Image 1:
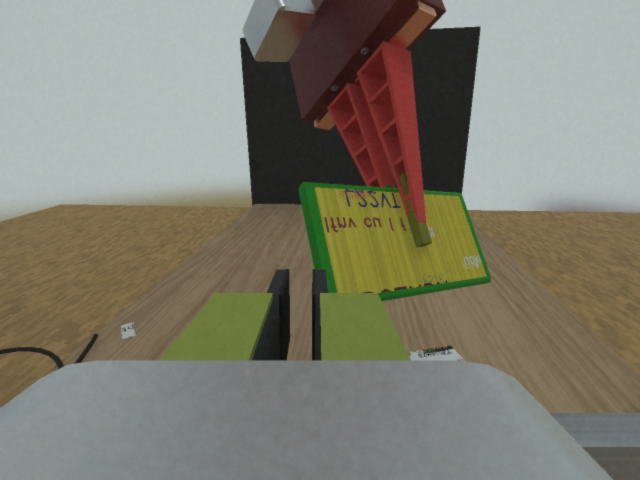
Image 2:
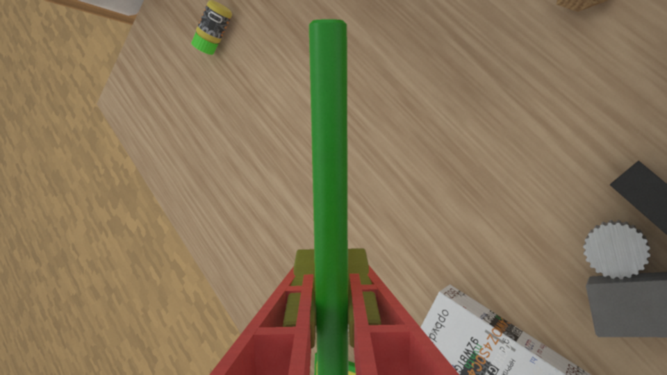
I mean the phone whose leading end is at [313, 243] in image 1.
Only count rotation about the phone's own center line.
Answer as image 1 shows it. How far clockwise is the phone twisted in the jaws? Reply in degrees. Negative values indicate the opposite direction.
0
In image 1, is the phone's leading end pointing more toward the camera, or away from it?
toward
